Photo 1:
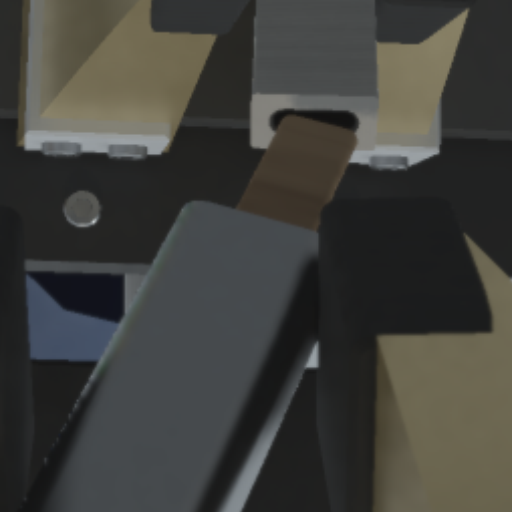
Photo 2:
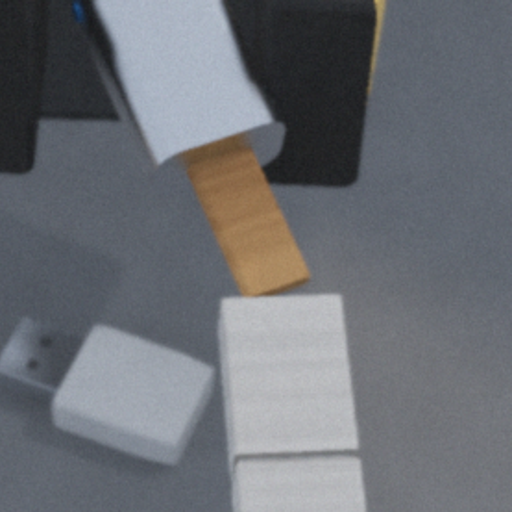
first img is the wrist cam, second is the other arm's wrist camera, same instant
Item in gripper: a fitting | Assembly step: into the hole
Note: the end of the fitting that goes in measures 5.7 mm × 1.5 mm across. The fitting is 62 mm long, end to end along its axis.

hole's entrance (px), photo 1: (314, 122)
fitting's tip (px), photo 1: (320, 129)
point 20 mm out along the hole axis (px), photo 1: (313, 314)
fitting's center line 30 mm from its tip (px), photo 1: (153, 466)
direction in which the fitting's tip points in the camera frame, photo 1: [0.38, -0.70, 0.61]
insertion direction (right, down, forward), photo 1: [0.06, -0.64, 0.76]
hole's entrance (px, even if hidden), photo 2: (279, 314)
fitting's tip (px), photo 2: (278, 290)
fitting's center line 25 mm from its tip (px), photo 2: (156, 24)
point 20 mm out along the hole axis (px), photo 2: (257, 101)
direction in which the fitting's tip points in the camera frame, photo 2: [0.40, 0.90, -0.19]
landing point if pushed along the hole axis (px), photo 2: (282, 327)
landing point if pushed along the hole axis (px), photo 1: (320, 100)

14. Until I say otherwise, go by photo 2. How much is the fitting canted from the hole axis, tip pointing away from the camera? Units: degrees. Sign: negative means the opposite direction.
11

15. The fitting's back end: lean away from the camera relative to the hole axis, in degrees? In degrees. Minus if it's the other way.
-11

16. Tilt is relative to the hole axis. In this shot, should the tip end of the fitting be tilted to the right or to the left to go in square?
It should be tilted to the left.

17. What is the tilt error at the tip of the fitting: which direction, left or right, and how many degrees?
Right, 18°

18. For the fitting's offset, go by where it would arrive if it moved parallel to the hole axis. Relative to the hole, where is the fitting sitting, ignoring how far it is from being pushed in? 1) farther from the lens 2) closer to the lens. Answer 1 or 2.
1

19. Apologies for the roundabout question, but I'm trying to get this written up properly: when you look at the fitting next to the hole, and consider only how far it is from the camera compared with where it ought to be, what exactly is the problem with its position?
It's too far from the camera
